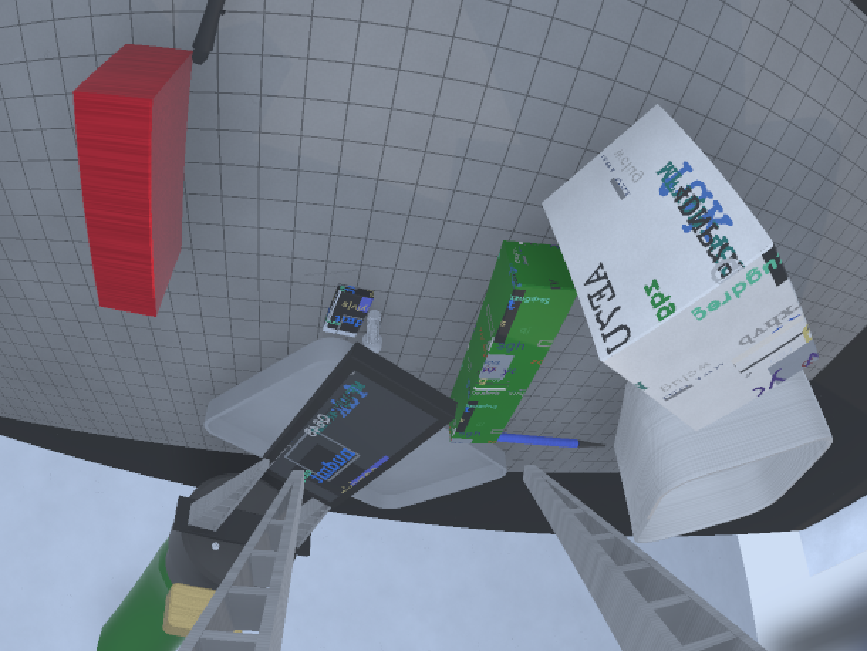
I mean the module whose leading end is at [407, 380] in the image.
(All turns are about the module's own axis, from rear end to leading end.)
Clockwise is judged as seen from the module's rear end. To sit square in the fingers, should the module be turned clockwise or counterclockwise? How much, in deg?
Clockwise, 17°
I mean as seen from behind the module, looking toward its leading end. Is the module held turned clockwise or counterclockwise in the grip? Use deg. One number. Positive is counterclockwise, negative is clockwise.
17
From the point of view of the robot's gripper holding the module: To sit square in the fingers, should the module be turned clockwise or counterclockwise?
Clockwise
